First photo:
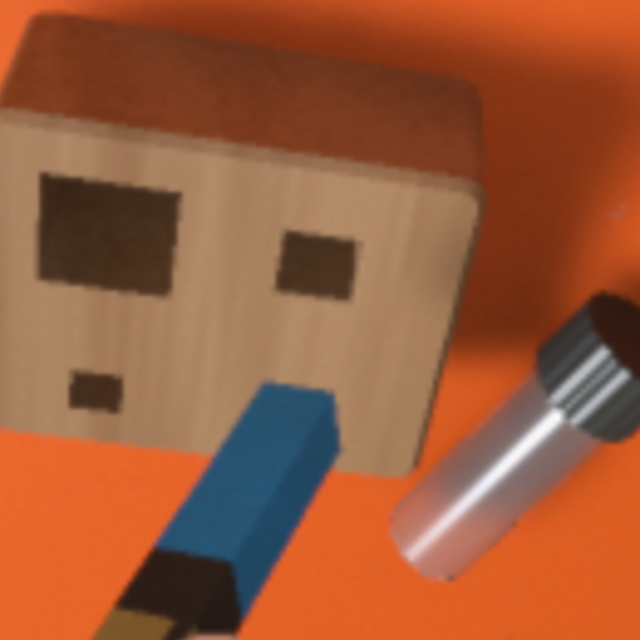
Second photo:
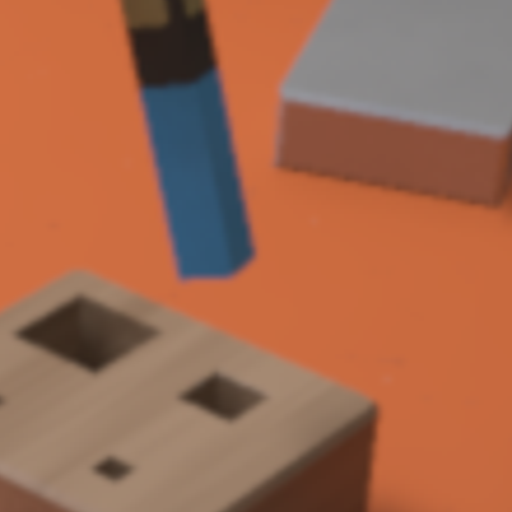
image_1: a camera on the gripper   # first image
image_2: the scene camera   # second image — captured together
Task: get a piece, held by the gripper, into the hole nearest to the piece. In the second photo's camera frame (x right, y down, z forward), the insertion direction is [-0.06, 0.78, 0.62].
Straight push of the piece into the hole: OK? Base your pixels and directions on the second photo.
Not yet. Tilt the piece's back end 15° to the right and 11° toward the viewer, pivoting on its tip. Turn it 15° clockwise, as seen from its back end. Shift the piece 2.0 mm to the right and 2.6 mm away from the viewer. Then guide it straight in.
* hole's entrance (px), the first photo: (319, 267)
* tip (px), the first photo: (303, 416)
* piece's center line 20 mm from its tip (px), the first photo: (220, 550)
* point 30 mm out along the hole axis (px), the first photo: (303, 462)
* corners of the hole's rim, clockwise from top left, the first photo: (285, 231), (364, 242), (352, 302), (275, 292)
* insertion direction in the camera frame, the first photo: [-0.03, -0.62, 0.78]
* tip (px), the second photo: (217, 268)
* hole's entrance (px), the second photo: (224, 396)
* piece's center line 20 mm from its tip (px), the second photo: (186, 113)
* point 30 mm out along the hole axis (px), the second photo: (239, 190)
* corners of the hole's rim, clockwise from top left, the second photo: (177, 397), (217, 371), (270, 395), (230, 421)
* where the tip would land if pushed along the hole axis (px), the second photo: (207, 405)
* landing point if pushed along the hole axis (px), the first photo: (313, 290)
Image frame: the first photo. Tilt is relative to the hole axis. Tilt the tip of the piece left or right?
Left
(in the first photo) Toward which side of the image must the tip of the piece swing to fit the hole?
Left
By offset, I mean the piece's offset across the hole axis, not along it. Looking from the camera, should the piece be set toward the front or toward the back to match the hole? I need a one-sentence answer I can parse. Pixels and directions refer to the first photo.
It should be set toward the front.
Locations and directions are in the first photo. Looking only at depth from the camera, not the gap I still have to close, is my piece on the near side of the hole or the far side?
It's on the far side.
